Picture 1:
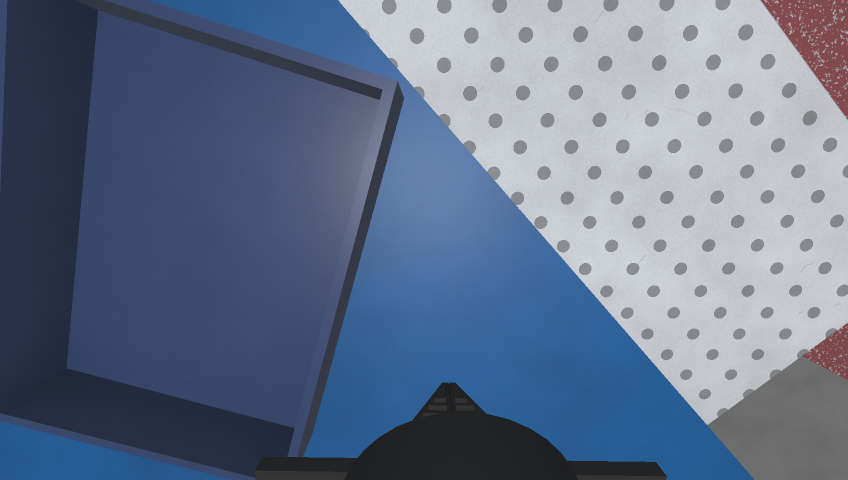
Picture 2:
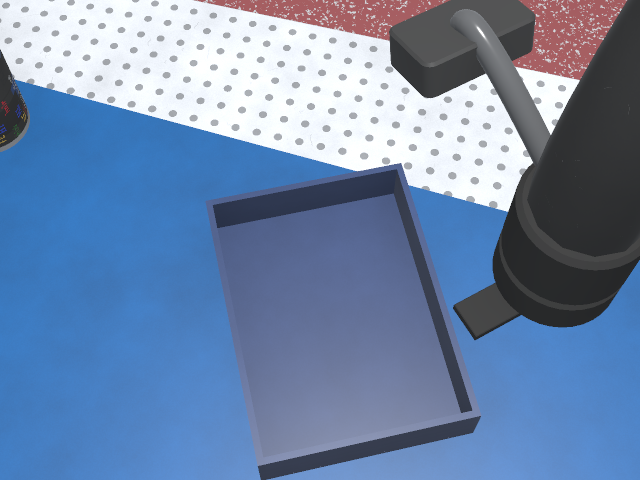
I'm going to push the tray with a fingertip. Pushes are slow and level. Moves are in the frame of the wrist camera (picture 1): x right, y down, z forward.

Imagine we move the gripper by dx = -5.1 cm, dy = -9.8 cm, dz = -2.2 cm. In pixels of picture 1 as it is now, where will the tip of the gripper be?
(318, 158)

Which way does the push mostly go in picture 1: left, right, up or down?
up

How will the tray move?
It slides, and turns counterclockwise by about 20° (seen from above).
